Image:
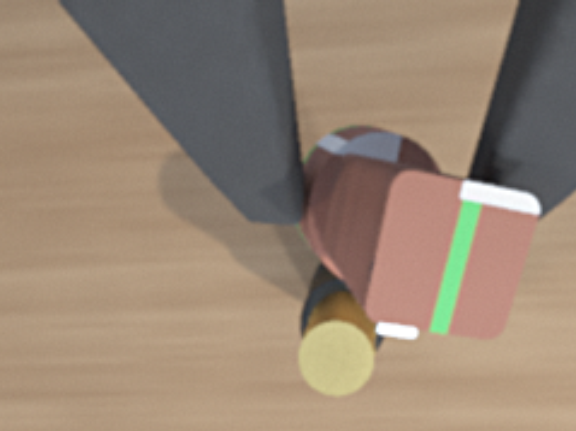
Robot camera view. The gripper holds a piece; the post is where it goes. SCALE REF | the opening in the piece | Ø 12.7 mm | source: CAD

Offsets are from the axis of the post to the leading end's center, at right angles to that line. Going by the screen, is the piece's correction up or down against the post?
The correction is down on the screen.
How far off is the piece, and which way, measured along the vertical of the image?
23 mm toward the top
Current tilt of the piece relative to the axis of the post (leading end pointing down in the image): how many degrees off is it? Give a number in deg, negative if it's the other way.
-1
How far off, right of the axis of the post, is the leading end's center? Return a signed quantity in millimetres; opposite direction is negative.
3
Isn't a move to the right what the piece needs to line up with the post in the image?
No
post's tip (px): (336, 359)
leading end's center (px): (358, 199)
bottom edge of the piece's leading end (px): (356, 268)
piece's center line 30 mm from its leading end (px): (422, 241)
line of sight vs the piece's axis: 16°
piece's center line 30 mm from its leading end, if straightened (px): (347, 238)
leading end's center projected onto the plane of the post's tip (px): (358, 196)
